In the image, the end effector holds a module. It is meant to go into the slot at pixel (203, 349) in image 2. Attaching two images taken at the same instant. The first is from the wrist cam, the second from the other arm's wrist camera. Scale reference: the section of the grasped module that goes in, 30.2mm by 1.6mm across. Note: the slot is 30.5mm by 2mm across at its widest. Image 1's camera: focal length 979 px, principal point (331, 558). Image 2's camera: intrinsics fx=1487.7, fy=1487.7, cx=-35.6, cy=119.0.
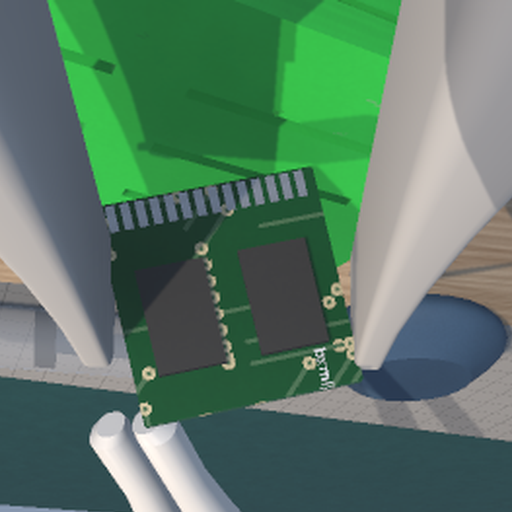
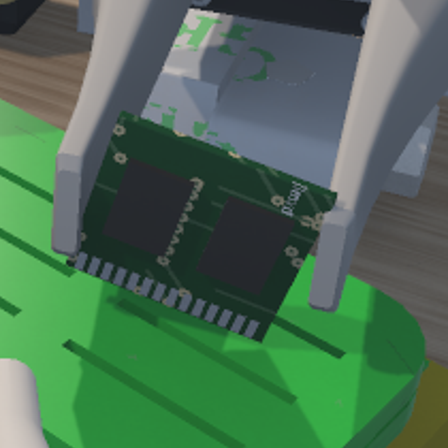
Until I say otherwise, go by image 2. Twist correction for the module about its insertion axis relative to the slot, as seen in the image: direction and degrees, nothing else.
clockwise 25°
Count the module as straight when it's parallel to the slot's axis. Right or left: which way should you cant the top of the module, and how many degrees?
Left, 12 degrees
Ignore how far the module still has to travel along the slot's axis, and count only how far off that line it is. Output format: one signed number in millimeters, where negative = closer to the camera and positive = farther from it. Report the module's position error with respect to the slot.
4
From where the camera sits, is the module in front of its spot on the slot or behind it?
behind
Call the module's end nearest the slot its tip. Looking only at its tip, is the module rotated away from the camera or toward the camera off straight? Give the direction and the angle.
Away from the camera, 8°
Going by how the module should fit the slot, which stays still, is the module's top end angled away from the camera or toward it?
The top end is angled 8 degrees toward the camera.
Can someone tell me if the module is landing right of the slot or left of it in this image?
It's landing left of it.
